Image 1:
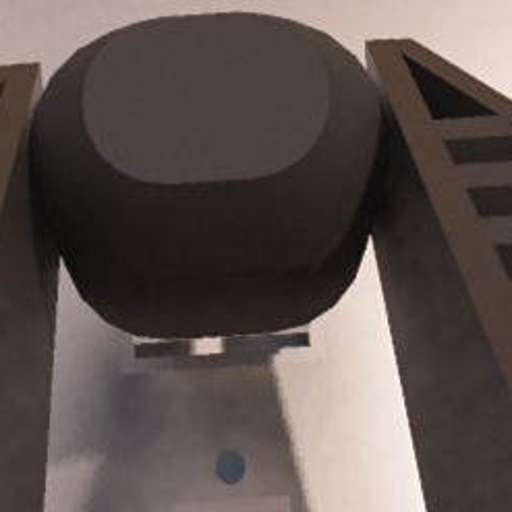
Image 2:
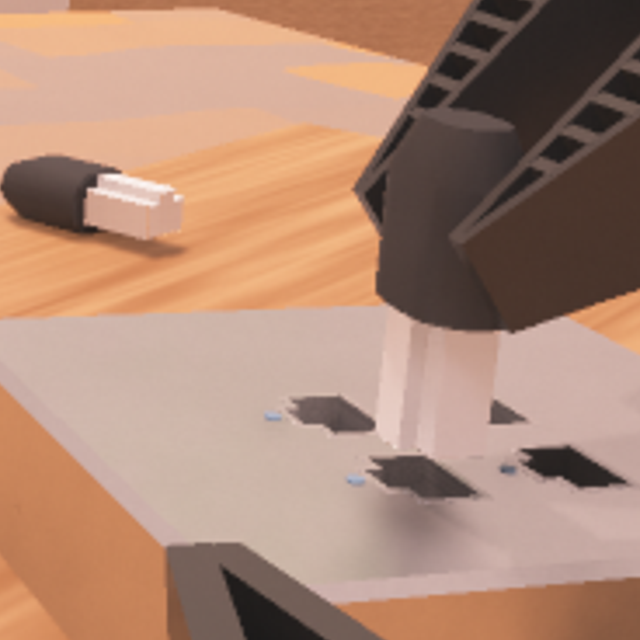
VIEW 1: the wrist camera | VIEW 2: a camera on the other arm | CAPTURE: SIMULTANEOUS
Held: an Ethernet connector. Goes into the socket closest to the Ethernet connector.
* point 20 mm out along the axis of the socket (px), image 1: [213, 216]
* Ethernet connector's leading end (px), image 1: [218, 286]
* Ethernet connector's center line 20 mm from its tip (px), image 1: [212, 198]
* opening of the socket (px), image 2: [424, 476]
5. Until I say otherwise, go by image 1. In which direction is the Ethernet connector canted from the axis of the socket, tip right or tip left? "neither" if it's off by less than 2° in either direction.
neither
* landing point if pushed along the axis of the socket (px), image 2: [425, 476]
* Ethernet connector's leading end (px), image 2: [430, 439]
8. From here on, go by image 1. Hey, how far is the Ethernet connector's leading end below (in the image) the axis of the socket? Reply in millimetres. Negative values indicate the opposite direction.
0
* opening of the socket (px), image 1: [219, 298]
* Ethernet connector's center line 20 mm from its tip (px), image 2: [450, 263]
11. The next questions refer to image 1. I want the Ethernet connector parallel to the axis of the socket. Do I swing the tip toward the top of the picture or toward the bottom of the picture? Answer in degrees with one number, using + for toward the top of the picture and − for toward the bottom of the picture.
0
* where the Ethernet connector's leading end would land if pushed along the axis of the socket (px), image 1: [219, 301]
